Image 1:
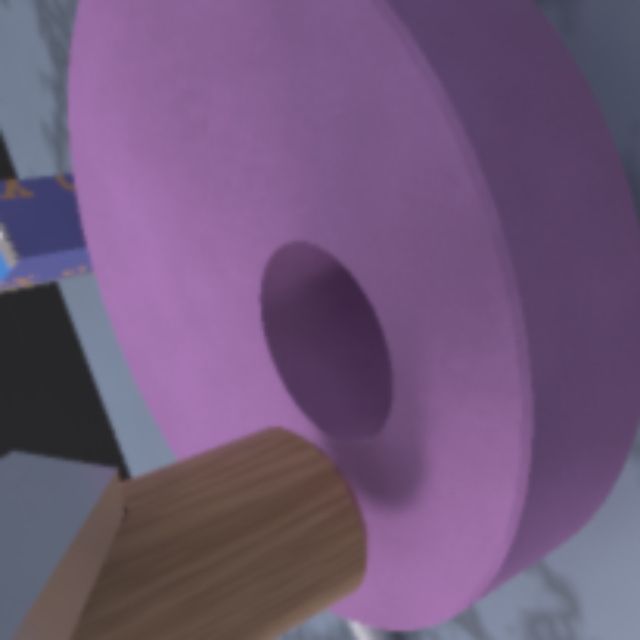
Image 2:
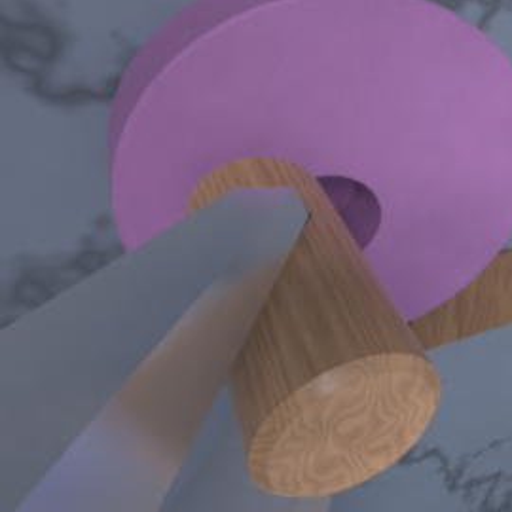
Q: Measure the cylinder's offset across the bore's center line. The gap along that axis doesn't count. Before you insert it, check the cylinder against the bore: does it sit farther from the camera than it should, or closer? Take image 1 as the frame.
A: Farther
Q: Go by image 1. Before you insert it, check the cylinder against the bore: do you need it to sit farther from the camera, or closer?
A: Closer
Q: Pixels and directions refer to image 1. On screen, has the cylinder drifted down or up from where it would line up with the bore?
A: Down
